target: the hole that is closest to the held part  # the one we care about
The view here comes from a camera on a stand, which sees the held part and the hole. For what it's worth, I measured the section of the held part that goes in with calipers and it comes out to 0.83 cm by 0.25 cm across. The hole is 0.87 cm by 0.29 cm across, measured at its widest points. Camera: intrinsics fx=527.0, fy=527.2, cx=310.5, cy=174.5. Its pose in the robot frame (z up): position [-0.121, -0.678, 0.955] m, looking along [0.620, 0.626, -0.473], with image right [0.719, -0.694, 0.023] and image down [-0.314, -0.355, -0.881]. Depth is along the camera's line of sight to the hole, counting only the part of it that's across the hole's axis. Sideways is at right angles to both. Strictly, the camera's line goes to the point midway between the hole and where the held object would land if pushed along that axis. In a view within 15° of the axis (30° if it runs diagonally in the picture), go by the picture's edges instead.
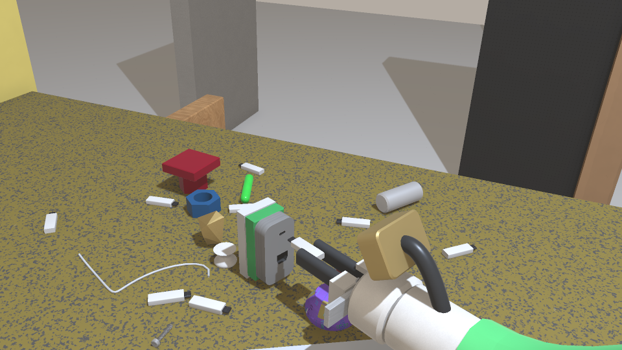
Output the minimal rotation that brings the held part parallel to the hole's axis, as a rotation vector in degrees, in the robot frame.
[0, 0, 0]
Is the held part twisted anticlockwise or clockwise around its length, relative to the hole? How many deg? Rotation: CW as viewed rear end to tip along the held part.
Can't tell exactly from this view: probably between 39° clockwise and 8° anticlockwise. A closer look or another angle would help.
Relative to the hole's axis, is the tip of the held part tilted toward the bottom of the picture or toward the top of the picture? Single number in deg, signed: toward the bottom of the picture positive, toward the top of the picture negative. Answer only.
0
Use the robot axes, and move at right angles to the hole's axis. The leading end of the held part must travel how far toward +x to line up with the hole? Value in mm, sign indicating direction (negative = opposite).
0
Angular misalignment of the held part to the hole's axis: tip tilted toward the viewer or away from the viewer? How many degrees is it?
0°
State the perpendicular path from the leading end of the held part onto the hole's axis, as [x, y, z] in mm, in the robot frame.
[0.1, 0.0, 0.1]
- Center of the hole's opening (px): [282, 233]
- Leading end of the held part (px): [290, 238]
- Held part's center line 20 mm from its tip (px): [304, 247]
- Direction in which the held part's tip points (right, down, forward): [-0.69, -0.36, 0.63]
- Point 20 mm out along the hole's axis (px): [295, 241]
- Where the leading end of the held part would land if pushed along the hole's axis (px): [282, 233]
